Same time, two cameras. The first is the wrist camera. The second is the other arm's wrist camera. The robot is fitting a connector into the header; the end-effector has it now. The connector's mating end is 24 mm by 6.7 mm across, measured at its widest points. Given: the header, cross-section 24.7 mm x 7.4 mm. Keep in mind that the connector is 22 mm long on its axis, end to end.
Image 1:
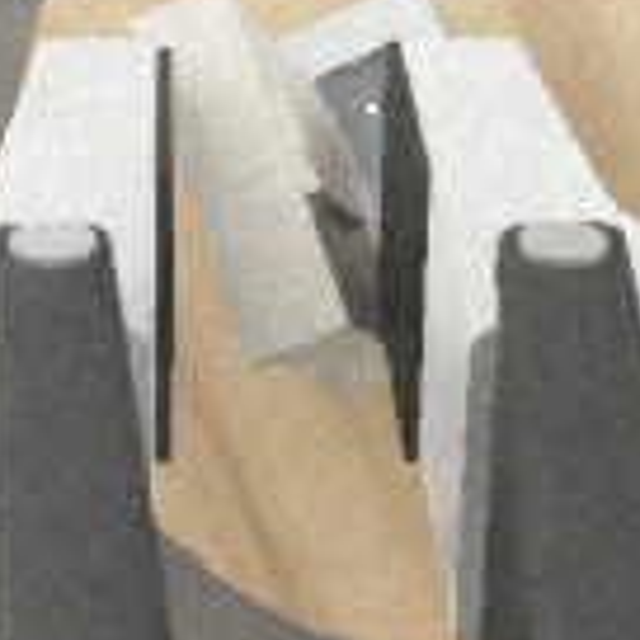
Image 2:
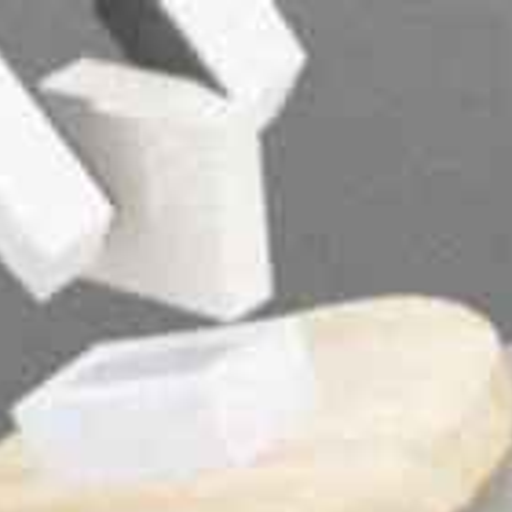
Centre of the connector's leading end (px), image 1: x=326, y=237
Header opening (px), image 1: x=417, y=207
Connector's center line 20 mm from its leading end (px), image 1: x=243, y=172
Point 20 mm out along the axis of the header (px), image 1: x=398, y=224
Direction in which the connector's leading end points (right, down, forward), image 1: [0.34, 0.28, 0.90]
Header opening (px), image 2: x=147, y=365
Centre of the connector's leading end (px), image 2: x=170, y=285
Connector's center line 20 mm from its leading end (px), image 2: x=149, y=106
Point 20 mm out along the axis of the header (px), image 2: x=74, y=194
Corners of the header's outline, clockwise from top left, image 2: x=54, y=390, x=96, y=358, x=246, y=338, x=201, y=372
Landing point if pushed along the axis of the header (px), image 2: x=190, y=335
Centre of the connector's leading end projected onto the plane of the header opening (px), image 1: x=334, y=231

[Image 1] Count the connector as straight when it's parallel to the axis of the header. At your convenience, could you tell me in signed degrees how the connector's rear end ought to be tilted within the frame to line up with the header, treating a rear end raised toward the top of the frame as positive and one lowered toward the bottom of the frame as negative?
-16°

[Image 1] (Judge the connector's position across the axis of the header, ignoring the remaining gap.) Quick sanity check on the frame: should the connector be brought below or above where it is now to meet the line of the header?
Above

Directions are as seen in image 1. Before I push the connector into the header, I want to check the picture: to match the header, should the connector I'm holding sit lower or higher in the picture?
higher

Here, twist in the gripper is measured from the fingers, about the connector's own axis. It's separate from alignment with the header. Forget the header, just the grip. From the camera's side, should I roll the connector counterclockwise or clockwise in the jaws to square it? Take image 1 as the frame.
clockwise

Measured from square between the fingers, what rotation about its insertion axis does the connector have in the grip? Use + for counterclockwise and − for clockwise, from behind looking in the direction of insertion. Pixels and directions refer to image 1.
19°

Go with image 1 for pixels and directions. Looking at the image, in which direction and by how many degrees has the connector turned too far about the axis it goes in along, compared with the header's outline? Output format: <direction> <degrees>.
clockwise 2

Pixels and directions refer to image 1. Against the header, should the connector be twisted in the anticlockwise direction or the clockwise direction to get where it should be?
anticlockwise

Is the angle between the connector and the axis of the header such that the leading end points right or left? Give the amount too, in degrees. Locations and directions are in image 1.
Right, 10°

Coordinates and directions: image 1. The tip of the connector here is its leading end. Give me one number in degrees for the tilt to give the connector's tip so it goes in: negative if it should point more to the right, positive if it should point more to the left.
+10°

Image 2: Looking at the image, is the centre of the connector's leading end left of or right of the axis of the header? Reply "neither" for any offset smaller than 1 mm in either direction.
Right

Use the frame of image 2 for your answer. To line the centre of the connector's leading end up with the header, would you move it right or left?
Left
